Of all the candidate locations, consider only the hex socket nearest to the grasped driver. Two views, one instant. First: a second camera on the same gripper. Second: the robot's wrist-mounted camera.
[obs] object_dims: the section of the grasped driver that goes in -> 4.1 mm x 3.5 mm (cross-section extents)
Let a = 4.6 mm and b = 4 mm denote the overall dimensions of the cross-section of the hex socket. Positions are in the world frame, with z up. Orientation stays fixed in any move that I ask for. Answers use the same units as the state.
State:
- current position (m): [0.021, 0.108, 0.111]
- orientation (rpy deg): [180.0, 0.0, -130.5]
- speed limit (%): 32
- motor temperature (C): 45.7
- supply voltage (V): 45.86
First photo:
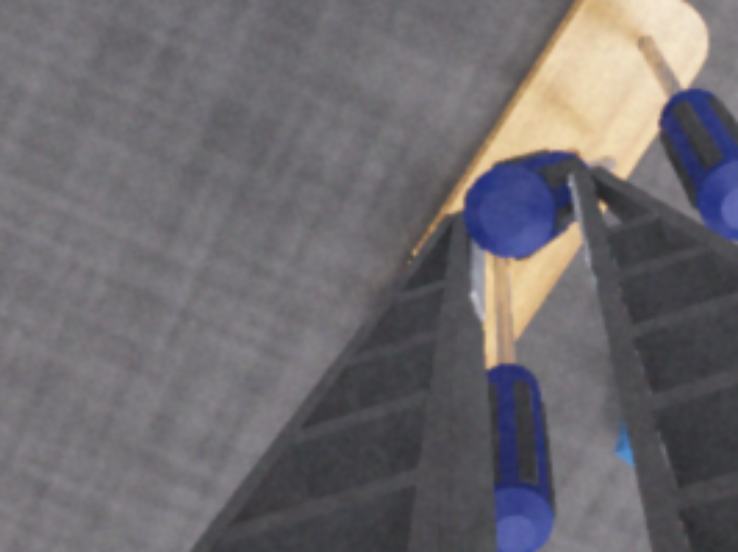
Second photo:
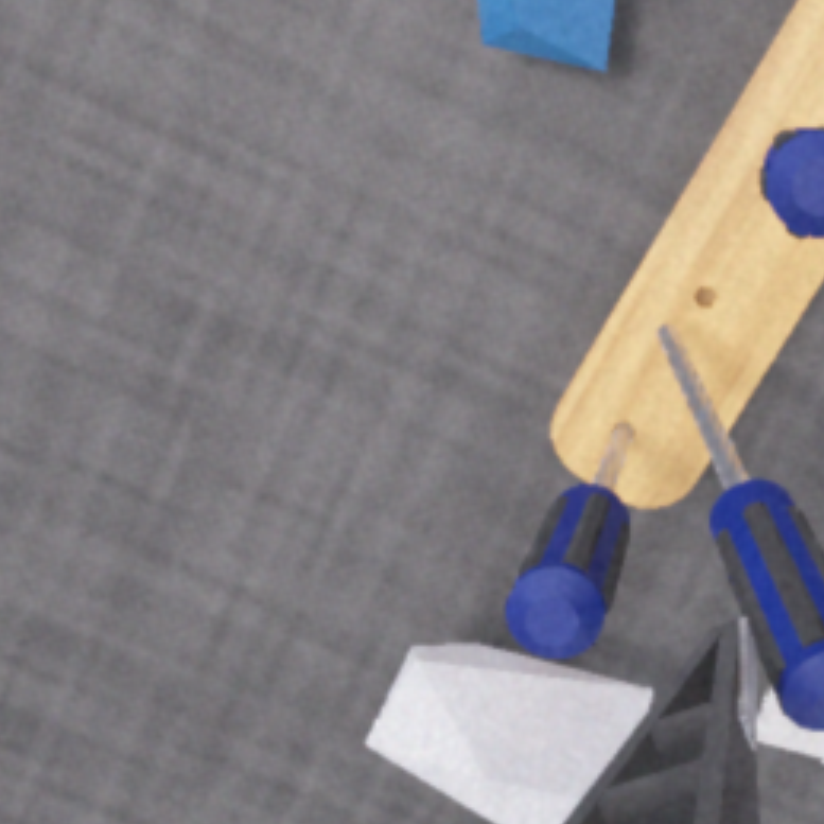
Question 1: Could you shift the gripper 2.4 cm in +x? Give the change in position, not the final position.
[0.024, 0.000, 0.000]
